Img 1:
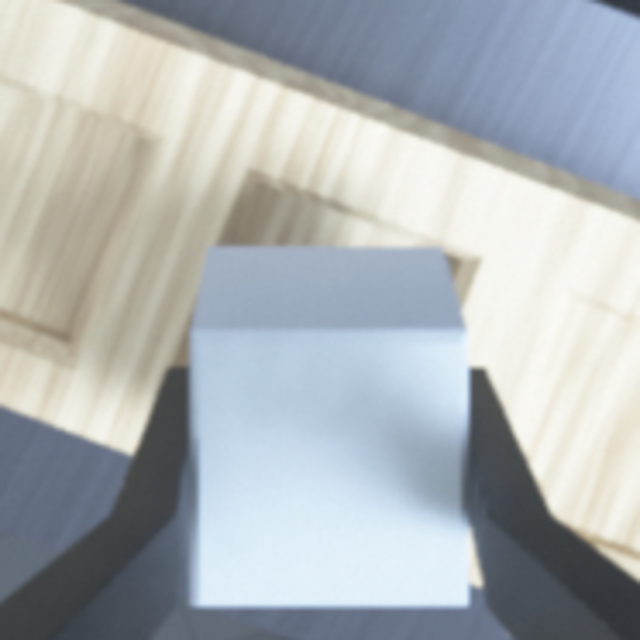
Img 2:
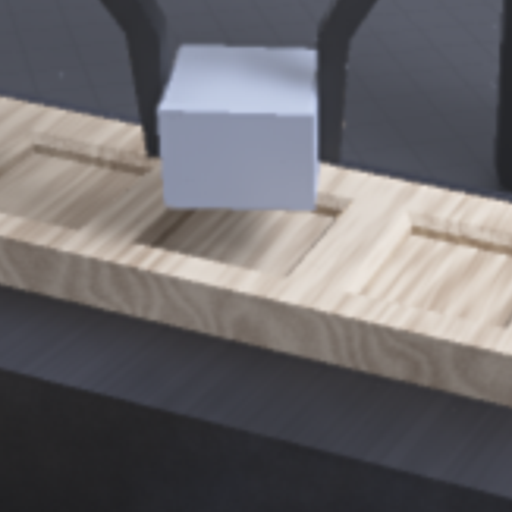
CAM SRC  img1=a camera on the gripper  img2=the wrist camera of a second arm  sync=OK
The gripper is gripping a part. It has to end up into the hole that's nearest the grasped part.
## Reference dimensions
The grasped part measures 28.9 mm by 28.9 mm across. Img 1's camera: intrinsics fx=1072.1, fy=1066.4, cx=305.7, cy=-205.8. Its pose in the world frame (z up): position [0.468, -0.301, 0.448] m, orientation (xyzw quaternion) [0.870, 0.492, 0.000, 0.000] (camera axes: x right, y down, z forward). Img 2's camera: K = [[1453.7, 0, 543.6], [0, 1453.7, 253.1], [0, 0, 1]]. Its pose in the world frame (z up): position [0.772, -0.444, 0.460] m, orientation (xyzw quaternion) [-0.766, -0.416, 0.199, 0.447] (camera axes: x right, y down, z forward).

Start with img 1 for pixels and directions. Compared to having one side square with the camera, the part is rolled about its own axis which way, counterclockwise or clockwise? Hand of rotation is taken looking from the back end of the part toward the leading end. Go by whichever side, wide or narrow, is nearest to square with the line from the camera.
Clockwise
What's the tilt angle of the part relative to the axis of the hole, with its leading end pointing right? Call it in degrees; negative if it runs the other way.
0
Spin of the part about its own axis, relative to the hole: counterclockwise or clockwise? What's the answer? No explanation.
Counterclockwise
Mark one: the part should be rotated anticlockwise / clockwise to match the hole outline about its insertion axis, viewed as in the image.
clockwise
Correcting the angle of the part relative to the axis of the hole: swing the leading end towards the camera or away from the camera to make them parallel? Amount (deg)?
0°
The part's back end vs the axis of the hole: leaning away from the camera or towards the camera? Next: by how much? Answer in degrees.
0°
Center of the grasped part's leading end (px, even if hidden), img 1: [324, 358]
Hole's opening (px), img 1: [320, 329]
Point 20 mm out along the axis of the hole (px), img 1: [322, 416]
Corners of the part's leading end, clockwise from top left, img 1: [215, 250], [433, 250], [433, 466], [215, 466]
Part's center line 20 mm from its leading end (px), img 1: [329, 458]
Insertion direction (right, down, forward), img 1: [0.00, 0.00, 1.00]
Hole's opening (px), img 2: [247, 220]
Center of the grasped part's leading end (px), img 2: [247, 176]
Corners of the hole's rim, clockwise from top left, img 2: [144, 240], [215, 174], [343, 201], [281, 271]
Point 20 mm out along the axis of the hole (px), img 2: [243, 133]
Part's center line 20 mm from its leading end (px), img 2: [244, 87]
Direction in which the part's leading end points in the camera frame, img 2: [-0.07, 0.85, 0.52]
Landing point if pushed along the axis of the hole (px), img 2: [249, 217]
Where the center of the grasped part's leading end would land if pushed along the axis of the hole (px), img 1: [323, 320]
